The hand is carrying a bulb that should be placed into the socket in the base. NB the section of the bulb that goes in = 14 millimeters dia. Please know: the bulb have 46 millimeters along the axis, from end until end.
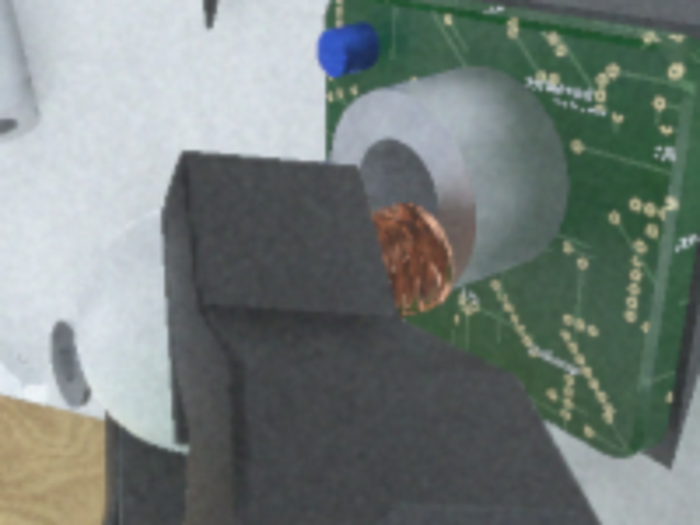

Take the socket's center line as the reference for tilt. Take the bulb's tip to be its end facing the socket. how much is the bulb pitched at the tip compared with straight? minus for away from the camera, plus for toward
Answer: +3°
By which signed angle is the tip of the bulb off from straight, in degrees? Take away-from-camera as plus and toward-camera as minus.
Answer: -3°
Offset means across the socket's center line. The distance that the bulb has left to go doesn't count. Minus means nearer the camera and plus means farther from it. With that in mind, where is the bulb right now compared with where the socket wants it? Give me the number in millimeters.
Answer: -5 mm
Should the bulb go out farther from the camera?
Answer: Yes
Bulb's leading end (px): (419, 253)
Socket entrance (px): (396, 195)
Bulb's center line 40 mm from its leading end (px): (130, 349)
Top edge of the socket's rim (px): (377, 140)
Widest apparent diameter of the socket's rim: 116 px
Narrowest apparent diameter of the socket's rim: 74 px
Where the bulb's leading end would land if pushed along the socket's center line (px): (439, 246)
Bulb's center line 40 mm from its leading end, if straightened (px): (138, 351)
